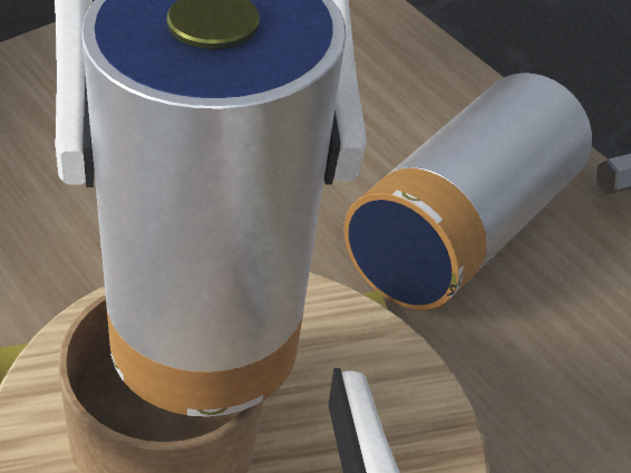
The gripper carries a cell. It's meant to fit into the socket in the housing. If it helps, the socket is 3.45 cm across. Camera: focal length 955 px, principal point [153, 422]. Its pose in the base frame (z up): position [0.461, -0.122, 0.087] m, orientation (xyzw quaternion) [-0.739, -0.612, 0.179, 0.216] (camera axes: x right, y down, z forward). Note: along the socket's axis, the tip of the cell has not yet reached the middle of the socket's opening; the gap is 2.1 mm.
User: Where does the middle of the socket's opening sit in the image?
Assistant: [163, 358]
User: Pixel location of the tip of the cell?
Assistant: [203, 342]
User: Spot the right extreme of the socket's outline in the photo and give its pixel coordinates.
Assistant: [260, 362]
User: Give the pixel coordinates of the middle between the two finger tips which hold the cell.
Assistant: [210, 166]
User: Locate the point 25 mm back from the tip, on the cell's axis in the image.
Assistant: [206, 237]
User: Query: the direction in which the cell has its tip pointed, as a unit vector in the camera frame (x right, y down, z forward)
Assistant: [0.02, 0.58, 0.81]
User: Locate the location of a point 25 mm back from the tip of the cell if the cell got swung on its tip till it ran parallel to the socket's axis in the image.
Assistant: [210, 243]
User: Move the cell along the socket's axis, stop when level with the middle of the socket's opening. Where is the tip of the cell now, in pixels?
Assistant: [202, 349]
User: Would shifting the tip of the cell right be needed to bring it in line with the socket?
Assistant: No
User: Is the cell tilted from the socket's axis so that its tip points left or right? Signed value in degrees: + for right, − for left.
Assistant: 1
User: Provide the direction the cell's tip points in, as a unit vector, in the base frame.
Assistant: [0.06, 0.01, -1.00]
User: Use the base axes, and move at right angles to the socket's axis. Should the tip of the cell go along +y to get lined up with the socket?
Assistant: No
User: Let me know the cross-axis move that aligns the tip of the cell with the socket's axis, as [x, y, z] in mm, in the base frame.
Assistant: [0.7, -7.3, 0.0]
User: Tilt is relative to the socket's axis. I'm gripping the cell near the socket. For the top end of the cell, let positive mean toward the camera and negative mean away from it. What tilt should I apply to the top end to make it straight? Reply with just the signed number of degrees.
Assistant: 3
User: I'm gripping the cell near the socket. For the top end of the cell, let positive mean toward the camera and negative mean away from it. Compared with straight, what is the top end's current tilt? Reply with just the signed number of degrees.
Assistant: -3
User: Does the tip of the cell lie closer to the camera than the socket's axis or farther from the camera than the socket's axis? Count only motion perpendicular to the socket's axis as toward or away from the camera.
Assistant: Farther
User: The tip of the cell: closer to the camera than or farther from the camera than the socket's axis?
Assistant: Farther
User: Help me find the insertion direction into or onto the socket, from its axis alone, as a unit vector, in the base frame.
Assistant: [0.00, 0.00, -1.00]
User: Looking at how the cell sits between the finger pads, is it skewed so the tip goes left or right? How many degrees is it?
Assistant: 1 degree right
